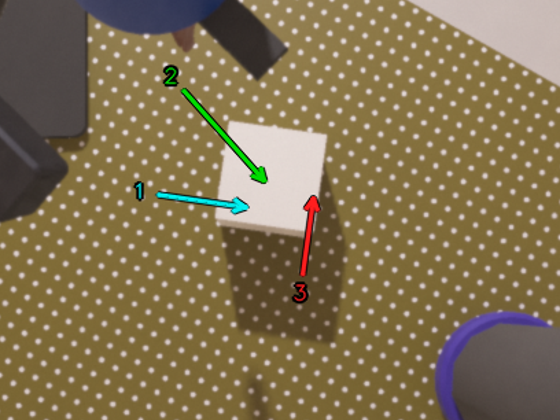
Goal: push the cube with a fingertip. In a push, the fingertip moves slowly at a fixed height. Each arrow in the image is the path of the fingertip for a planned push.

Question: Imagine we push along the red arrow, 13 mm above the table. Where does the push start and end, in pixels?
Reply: From (302, 274) to (313, 198)

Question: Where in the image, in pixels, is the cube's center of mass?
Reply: (271, 182)

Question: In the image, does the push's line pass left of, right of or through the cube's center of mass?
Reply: Right of it

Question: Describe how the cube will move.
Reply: It slides, and turns counterclockwise by about 30° (seen from above).
